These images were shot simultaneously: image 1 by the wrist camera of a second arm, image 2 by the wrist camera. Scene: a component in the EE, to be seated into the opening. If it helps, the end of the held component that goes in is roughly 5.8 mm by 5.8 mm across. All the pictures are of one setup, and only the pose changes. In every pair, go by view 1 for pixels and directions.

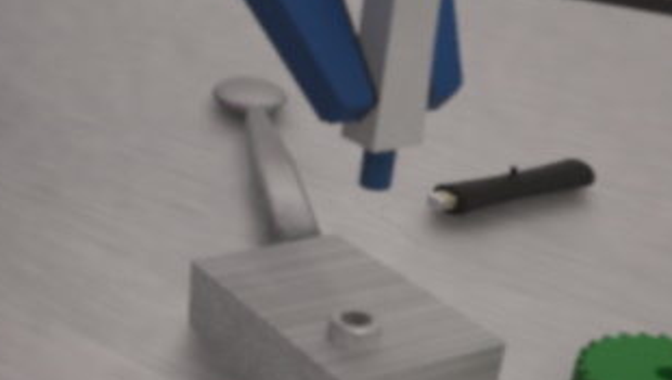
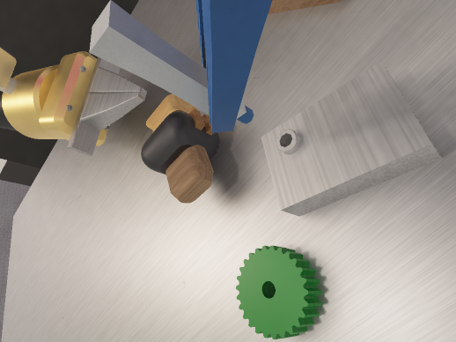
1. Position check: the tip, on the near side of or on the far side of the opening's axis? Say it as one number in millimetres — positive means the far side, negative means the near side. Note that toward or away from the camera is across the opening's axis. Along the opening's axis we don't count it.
0.0
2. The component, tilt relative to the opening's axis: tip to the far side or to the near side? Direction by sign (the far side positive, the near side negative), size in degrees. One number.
0
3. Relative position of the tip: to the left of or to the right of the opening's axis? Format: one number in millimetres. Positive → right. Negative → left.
0.0
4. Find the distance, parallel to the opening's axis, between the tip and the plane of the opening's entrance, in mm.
26.9 mm

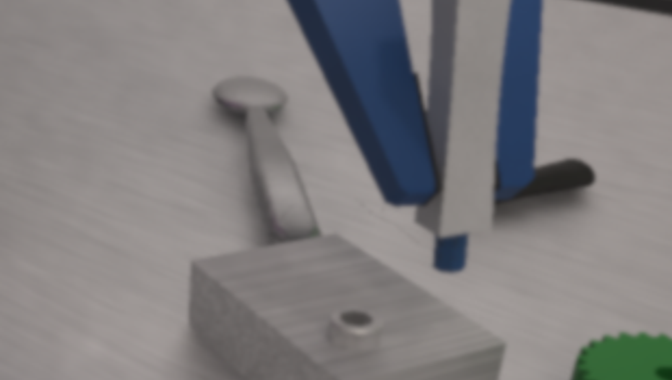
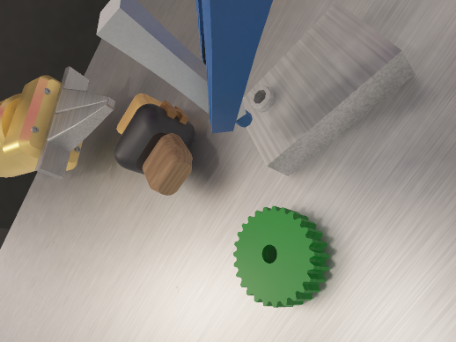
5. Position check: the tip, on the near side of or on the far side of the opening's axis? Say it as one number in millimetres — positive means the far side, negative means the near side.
5.4
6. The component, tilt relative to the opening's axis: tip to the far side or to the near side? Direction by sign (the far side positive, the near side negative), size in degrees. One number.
-2
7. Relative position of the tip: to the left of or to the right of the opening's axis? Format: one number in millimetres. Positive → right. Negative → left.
16.0
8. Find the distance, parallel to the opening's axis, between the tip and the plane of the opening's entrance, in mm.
10.7 mm

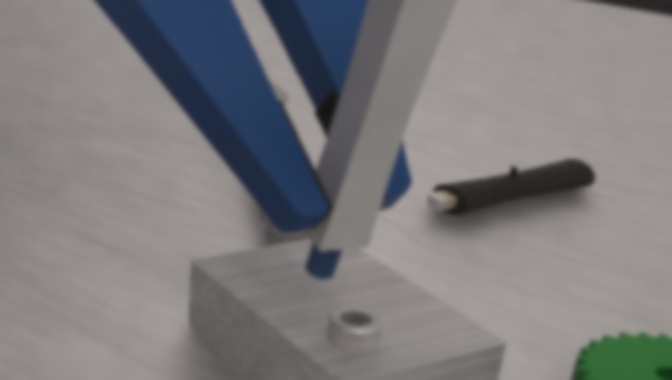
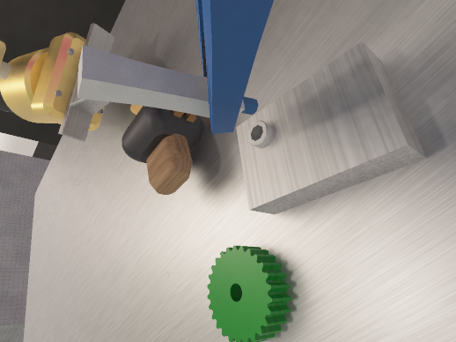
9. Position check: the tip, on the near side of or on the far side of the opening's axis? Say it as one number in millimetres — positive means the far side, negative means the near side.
2.3
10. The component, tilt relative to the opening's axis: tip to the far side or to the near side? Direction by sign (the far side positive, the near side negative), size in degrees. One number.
7
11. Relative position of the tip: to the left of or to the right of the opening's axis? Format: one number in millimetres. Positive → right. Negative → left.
-8.3
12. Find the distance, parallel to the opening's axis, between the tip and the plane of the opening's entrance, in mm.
8.1 mm

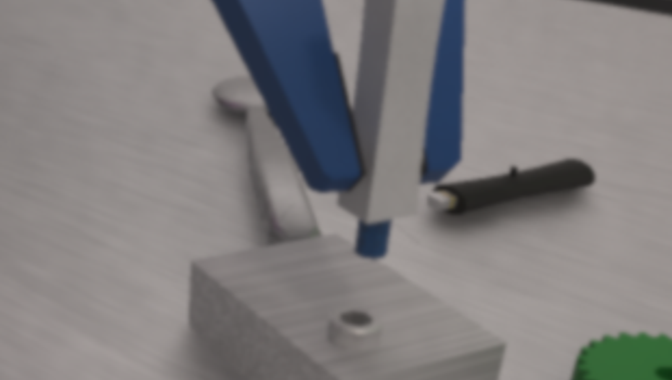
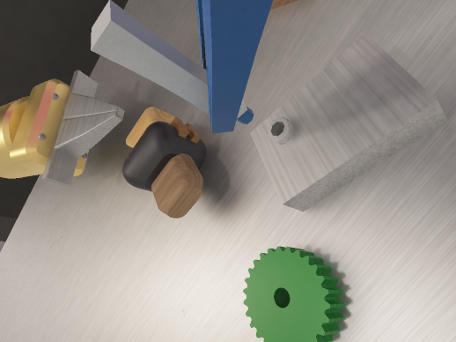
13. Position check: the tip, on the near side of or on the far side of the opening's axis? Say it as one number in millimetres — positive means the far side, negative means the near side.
-3.2
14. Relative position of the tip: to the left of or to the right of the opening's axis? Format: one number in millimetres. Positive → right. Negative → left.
1.0
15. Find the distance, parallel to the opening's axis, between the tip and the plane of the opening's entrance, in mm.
15.3 mm
